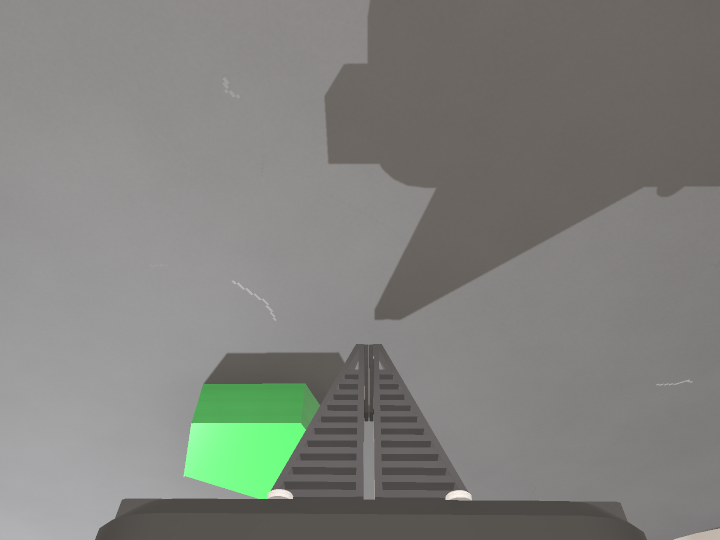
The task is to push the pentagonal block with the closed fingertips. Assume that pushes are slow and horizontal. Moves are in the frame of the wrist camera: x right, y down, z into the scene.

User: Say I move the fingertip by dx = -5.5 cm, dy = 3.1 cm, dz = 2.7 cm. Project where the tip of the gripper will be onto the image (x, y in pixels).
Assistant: [207, 425]

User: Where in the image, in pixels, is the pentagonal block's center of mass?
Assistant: [261, 442]

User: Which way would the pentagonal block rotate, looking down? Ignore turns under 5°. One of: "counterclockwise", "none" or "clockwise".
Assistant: counterclockwise
